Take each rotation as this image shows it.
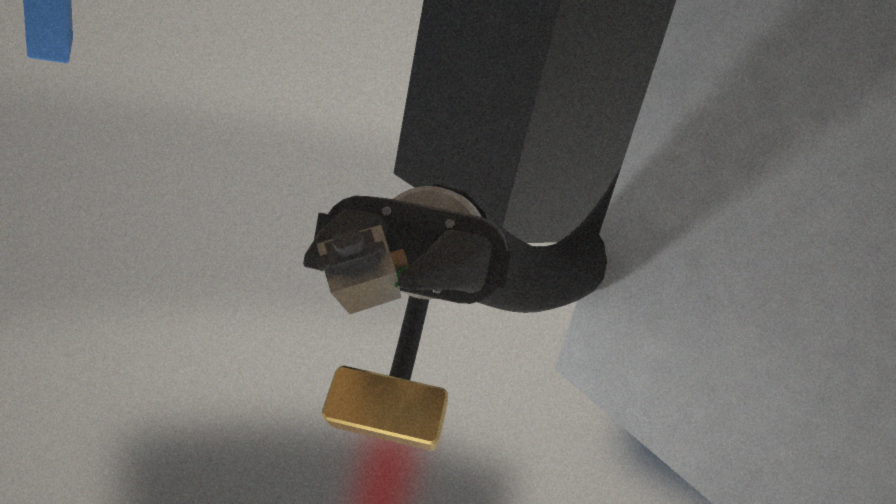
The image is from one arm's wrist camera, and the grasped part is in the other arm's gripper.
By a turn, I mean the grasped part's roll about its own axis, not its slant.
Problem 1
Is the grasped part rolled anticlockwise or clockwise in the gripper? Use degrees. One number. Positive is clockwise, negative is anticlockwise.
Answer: -31
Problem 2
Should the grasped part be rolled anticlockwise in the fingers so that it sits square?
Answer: no
